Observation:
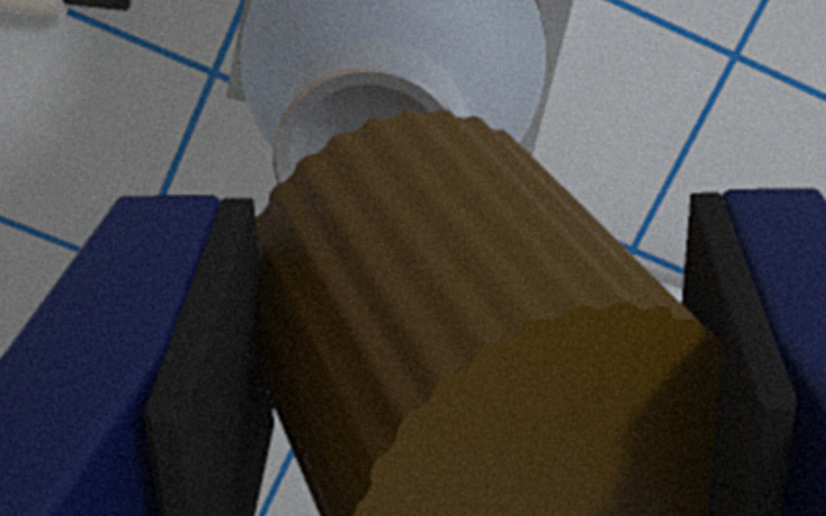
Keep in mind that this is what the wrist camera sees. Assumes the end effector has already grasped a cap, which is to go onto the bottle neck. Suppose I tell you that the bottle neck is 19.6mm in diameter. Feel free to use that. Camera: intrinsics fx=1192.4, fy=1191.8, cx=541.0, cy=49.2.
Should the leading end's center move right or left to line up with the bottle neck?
left
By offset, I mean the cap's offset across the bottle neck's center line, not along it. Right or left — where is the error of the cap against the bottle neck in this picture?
Right
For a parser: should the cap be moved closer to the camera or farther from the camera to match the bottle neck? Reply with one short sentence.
It should be moved farther from the camera.
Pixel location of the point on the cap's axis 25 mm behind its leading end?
[540, 464]
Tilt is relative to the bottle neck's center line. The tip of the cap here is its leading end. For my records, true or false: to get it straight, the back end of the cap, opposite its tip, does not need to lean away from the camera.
True
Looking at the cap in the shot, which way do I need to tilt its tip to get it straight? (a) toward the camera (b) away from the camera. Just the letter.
b
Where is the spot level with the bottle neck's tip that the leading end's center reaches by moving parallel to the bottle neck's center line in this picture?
[418, 148]
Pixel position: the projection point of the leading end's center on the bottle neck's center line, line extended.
[340, 277]
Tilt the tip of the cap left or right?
Right
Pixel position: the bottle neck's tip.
[369, 160]
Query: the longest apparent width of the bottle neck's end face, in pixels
195 px
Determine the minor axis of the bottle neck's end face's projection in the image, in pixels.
181 px
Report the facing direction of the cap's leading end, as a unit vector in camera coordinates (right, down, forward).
[-0.44, -0.36, 0.82]
